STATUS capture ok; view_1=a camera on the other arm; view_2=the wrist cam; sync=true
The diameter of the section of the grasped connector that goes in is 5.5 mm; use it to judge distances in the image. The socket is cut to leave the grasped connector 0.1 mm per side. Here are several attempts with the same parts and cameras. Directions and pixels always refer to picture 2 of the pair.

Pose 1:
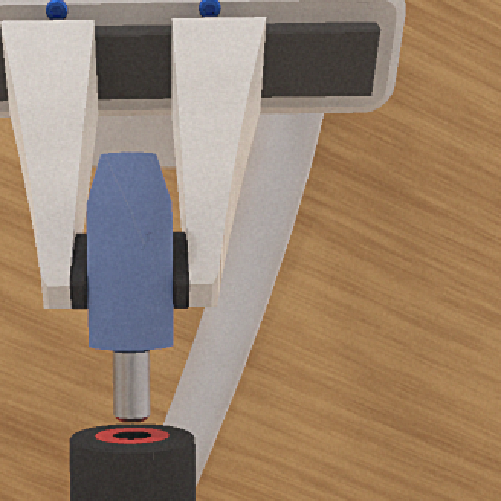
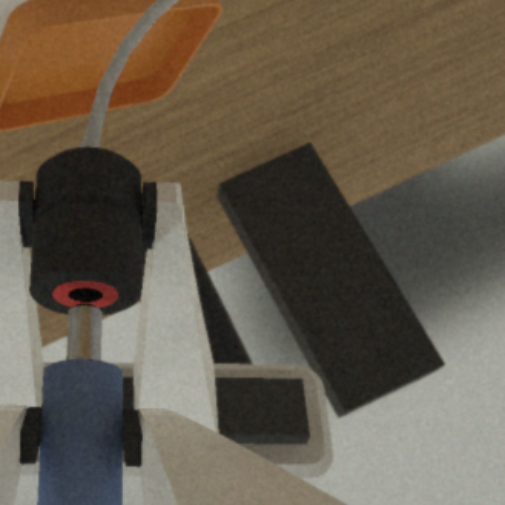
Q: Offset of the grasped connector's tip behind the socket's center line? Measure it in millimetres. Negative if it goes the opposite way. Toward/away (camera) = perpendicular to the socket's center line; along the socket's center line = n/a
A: 0.0
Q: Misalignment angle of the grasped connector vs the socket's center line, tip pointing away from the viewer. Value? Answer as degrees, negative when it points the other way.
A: 0
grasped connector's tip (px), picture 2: (85, 307)
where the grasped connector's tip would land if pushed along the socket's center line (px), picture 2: (85, 294)
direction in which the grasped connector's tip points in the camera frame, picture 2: [0.02, -0.86, 0.50]

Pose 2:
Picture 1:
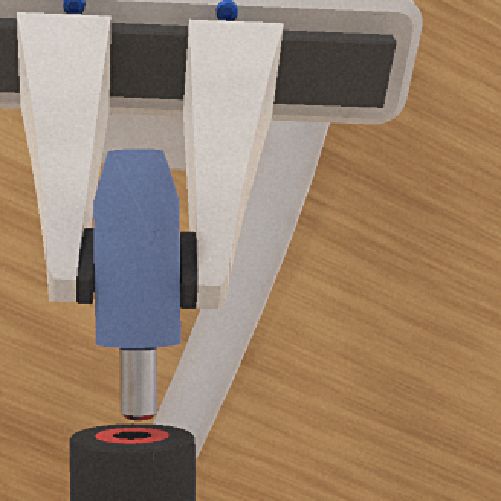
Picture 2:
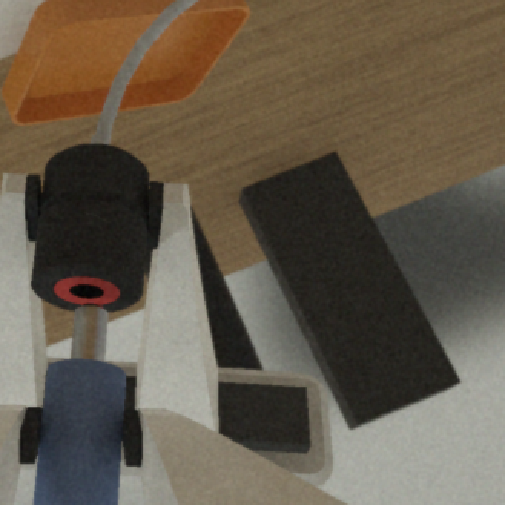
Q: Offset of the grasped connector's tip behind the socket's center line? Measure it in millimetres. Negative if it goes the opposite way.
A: +0.4
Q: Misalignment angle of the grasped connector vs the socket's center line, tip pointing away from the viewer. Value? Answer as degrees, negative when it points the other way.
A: 0
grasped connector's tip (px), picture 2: (91, 308)
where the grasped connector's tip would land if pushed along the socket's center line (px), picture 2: (93, 293)
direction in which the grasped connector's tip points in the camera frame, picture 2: [0.08, -0.86, 0.50]
